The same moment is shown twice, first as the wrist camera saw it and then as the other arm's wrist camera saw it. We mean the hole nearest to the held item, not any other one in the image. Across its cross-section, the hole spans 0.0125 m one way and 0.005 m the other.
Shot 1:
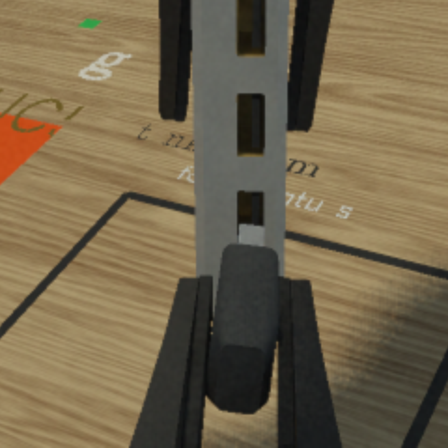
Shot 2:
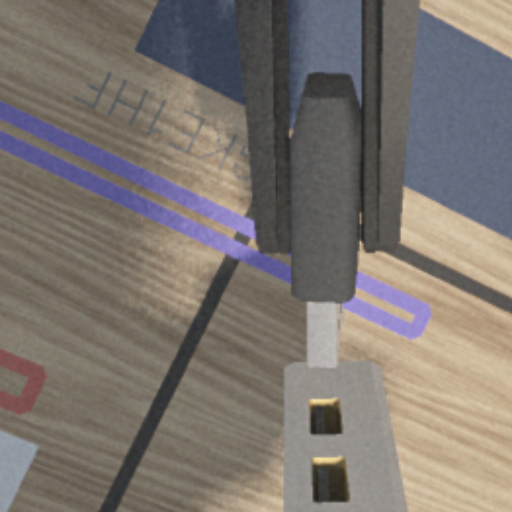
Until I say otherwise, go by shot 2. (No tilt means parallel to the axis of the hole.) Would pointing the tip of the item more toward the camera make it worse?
No

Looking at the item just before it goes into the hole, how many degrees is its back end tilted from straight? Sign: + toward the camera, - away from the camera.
+11°

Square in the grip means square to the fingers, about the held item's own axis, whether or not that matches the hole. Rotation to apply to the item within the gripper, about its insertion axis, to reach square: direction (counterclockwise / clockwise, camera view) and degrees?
counterclockwise, 6°

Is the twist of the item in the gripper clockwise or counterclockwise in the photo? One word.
clockwise

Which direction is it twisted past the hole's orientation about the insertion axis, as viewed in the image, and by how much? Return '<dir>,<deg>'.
clockwise,6

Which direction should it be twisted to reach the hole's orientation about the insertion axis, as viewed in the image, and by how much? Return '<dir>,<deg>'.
counterclockwise,6

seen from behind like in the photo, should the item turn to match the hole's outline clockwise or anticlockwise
anticlockwise
